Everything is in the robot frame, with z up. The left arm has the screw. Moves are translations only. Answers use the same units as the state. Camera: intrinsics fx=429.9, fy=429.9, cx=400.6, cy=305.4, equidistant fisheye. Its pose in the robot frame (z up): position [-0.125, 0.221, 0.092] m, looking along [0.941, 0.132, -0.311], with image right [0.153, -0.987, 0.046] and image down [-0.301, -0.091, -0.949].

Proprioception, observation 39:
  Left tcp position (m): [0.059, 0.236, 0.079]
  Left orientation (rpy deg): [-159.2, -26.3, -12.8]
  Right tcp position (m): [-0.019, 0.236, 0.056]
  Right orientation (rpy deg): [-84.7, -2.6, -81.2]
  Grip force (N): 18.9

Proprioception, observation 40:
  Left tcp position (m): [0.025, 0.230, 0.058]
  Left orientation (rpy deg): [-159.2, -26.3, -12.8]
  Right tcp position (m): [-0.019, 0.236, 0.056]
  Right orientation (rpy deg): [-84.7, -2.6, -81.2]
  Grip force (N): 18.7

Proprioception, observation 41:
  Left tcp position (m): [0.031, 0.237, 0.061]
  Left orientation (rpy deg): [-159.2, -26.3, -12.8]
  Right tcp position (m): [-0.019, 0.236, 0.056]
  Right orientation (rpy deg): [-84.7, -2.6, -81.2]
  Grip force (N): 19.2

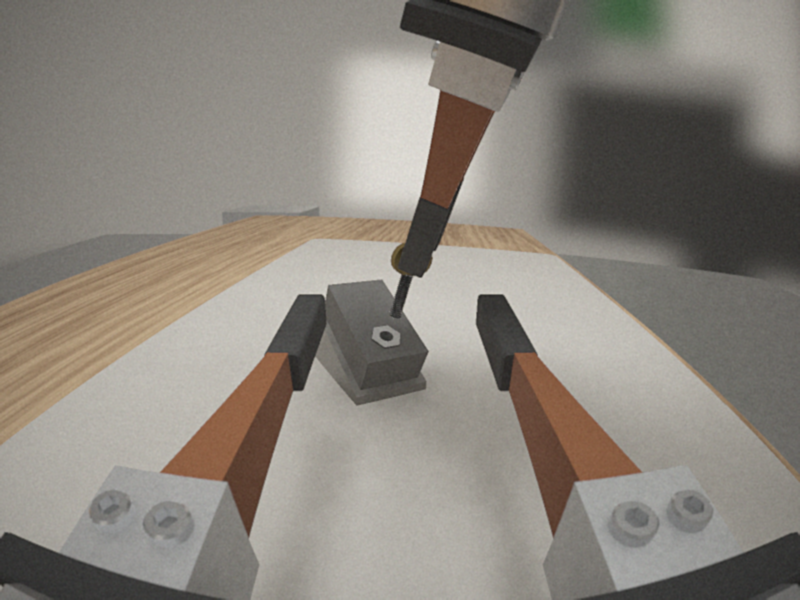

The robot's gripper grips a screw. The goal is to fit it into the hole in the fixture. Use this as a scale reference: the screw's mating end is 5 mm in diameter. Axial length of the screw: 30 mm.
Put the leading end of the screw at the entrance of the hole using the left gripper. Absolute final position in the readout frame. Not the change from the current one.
[0.036, 0.241, 0.051]
